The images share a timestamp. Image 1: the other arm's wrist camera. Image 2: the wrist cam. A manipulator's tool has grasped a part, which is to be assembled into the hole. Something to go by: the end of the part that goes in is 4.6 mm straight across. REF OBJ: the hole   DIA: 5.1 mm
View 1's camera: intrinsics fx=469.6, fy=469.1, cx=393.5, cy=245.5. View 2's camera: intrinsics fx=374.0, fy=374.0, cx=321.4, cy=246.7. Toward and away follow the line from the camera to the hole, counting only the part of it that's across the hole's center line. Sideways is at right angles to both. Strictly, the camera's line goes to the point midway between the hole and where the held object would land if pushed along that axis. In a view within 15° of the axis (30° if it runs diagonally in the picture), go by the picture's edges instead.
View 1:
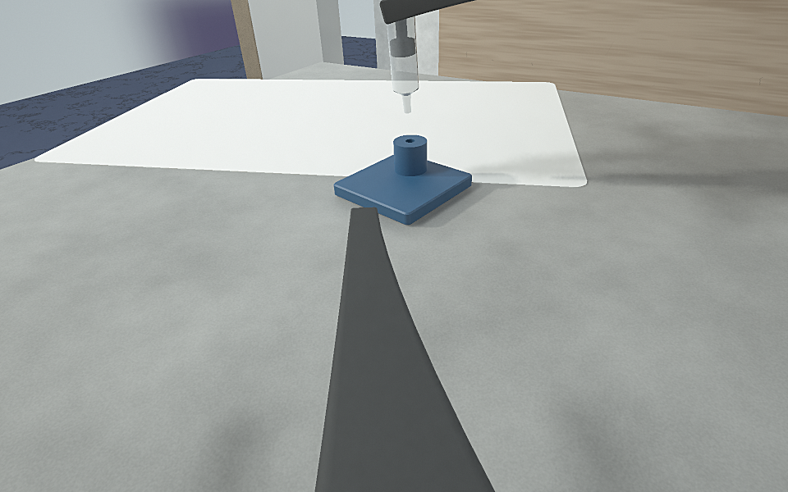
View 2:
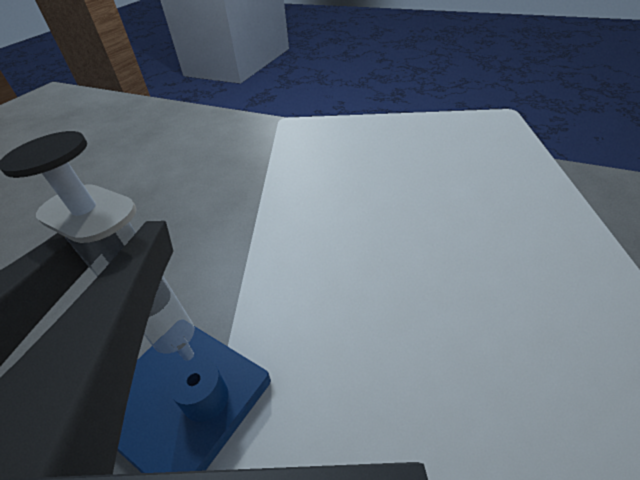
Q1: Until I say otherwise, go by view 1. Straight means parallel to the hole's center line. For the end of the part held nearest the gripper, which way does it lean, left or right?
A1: left
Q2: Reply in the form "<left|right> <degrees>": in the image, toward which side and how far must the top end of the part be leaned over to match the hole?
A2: right 3
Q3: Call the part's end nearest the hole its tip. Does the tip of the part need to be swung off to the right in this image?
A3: No.
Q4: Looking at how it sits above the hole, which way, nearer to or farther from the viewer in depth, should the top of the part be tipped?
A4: Away from the viewer
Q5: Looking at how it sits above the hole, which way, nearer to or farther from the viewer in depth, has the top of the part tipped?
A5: Toward the viewer
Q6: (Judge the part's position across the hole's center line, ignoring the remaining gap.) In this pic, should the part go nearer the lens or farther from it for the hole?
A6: Nearer
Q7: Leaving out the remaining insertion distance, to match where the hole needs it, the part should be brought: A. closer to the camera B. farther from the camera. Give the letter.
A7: A
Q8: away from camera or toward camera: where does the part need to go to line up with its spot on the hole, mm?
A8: toward camera, 2.5 mm
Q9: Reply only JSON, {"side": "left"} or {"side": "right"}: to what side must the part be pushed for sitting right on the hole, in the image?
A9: {"side": "right"}
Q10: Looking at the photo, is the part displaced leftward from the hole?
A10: Yes
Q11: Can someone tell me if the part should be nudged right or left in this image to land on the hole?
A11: It should be nudged right.
